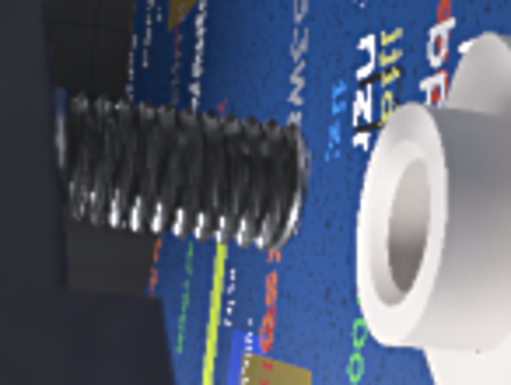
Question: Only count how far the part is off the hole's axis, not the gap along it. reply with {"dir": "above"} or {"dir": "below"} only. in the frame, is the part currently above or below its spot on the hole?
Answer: {"dir": "above"}
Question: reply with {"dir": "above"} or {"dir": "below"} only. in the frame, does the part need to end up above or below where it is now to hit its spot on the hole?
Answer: {"dir": "below"}
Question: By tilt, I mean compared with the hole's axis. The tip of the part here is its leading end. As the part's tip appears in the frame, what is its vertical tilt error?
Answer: Tip tilted down
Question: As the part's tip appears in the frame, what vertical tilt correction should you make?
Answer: Tip tilted up
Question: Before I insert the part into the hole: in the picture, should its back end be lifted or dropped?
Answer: Dropped
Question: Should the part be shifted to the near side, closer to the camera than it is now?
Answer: No
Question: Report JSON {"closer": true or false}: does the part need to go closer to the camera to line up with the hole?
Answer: {"closer": false}
